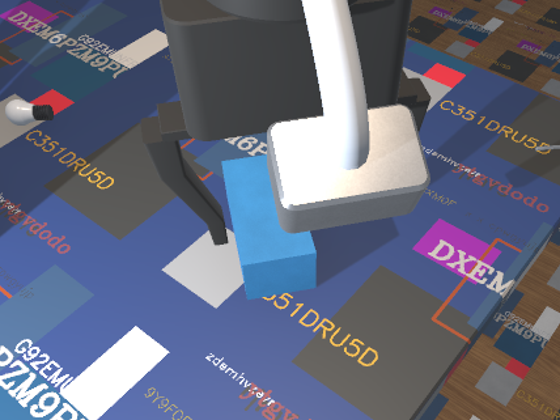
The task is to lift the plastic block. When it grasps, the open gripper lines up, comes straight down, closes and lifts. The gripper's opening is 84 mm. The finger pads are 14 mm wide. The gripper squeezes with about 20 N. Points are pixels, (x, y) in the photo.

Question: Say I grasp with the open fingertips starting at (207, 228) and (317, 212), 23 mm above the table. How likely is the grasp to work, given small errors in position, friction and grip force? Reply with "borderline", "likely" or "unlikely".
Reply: likely
